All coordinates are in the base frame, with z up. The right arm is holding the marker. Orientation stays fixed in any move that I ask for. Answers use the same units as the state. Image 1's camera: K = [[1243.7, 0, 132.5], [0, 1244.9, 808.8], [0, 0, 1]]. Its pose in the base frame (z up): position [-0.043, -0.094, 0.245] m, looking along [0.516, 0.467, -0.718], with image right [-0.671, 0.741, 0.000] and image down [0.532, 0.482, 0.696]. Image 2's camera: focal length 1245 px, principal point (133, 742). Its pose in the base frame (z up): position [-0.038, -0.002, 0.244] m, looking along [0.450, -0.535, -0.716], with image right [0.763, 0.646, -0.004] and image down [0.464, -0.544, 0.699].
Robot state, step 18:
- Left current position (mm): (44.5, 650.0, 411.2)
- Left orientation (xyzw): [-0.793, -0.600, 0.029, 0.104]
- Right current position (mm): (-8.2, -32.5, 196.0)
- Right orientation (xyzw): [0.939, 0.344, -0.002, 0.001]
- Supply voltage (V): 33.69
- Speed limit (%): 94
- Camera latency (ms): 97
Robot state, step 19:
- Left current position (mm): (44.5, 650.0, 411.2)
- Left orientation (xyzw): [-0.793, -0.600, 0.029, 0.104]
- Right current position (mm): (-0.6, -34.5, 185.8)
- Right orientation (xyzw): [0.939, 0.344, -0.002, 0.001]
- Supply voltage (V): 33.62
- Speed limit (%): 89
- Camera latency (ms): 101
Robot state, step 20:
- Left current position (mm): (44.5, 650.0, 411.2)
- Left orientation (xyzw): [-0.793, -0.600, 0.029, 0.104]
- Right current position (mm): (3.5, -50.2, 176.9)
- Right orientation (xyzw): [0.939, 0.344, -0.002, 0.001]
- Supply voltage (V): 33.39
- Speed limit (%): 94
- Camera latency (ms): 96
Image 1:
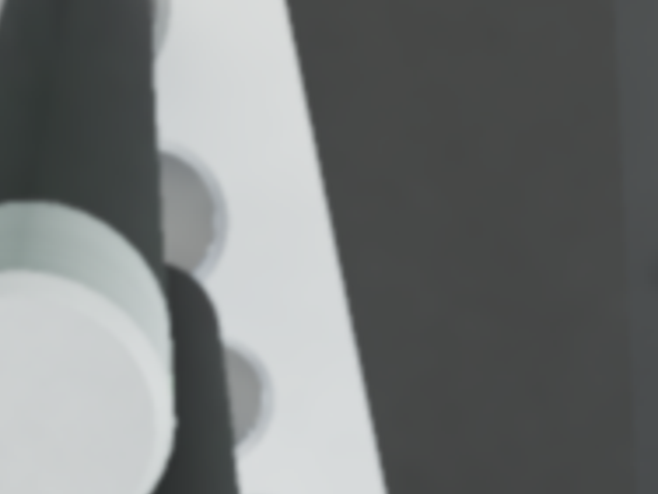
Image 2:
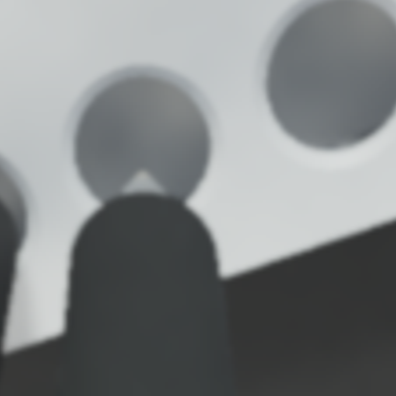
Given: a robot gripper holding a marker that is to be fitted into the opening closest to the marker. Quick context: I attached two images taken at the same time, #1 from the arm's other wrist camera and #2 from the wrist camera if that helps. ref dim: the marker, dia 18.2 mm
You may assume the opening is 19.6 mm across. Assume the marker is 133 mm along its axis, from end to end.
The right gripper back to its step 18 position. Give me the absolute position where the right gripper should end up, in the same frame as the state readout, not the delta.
(-8.2, -32.5, 196.0)

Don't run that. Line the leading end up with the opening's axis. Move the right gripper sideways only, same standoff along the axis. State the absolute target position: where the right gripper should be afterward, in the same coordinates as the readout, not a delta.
(3.2, -49.8, 176.9)

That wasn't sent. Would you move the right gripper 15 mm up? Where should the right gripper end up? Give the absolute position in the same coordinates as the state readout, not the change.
(3.5, -50.2, 191.9)
